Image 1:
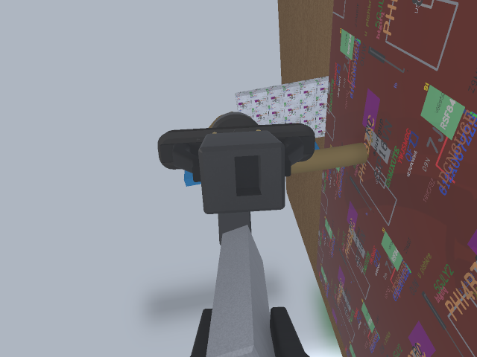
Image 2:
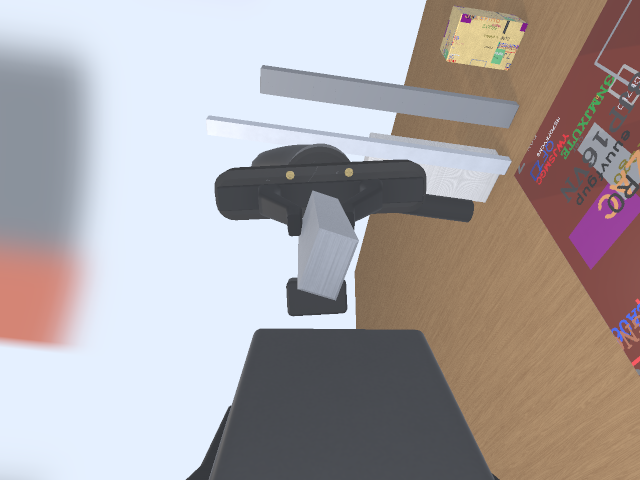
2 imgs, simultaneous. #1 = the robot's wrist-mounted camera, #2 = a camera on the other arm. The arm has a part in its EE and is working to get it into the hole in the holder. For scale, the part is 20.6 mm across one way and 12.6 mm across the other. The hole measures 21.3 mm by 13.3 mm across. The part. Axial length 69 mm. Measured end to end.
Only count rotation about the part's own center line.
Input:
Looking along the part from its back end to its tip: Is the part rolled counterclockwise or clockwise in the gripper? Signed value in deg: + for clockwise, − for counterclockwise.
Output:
-22
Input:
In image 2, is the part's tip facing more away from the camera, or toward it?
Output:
Toward
